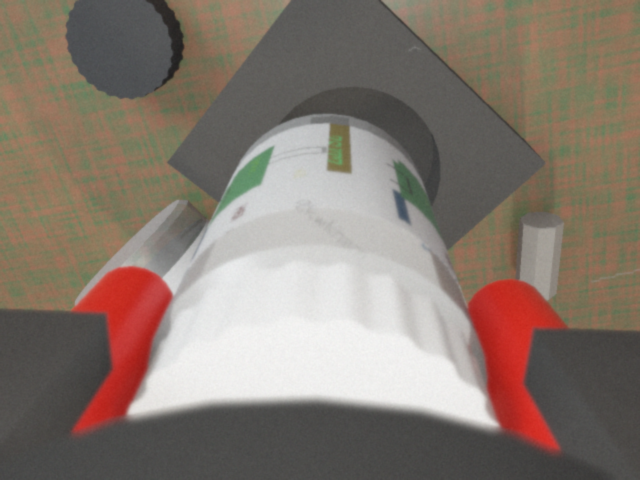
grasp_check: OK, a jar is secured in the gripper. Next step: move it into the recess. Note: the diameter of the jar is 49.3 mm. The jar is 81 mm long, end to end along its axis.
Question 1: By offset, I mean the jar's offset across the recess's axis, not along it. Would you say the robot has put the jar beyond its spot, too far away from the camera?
No
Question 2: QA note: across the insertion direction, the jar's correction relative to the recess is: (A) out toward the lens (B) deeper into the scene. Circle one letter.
B
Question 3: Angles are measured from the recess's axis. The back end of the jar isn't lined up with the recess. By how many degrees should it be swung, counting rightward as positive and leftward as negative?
-2°
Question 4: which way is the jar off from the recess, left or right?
left
